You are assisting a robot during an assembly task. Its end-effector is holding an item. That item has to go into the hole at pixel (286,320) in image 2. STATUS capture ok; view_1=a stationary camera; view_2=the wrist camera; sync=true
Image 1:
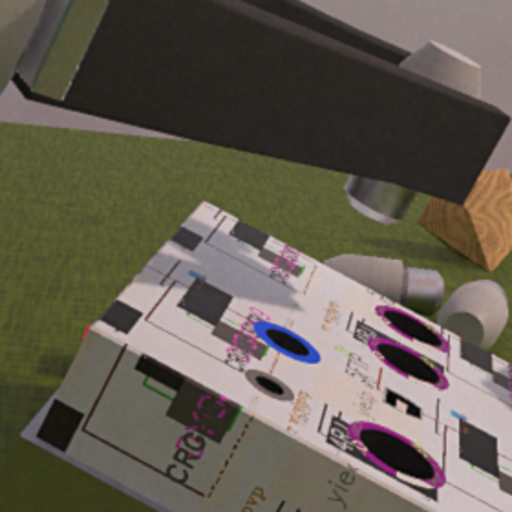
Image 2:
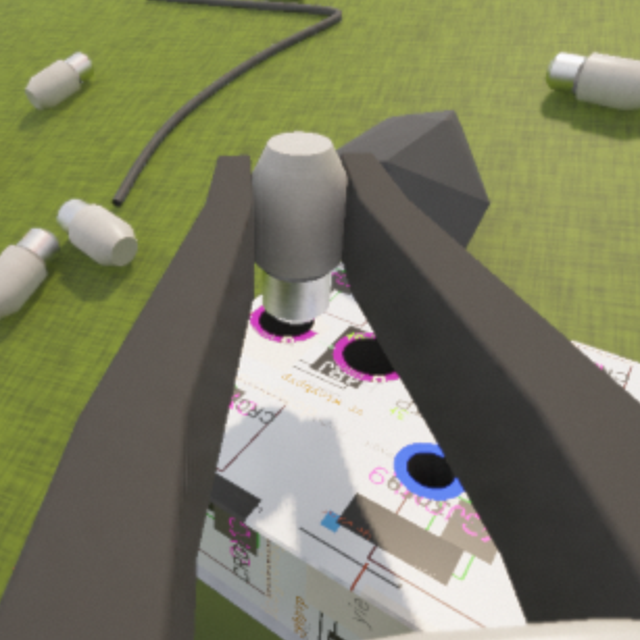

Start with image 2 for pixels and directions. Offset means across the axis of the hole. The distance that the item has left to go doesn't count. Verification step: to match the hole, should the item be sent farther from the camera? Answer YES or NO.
YES

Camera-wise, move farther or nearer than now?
Farther

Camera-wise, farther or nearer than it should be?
Nearer

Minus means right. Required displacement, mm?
2.1 mm

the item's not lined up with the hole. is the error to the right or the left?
to the right
